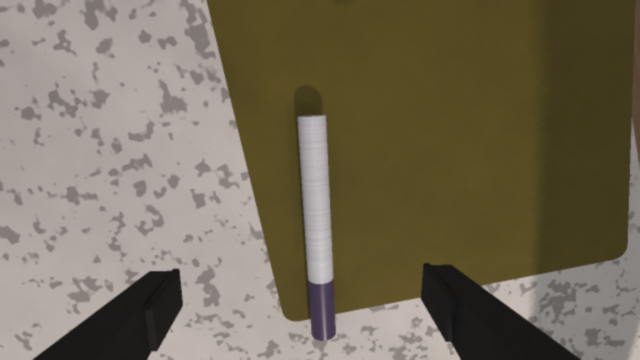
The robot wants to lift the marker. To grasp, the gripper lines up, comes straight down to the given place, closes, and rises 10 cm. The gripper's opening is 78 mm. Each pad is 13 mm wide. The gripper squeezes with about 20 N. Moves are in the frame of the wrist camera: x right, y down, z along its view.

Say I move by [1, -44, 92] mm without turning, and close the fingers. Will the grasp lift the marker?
Yes.

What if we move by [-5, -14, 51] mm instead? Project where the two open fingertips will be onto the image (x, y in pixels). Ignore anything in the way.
[213, 222] and [379, 220]

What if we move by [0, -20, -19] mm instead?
[153, 234] and [441, 230]

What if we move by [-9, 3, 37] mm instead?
[194, 267] and [376, 263]

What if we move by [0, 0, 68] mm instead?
[234, 246] and [383, 243]
